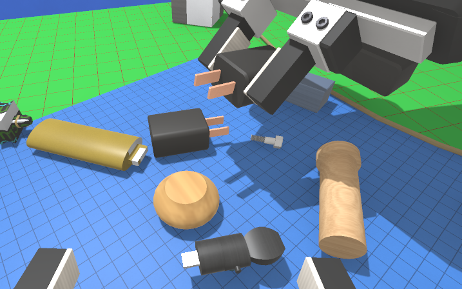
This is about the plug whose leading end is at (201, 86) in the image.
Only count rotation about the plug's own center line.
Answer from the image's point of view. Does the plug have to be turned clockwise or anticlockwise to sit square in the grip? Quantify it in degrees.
anticlockwise, 4°
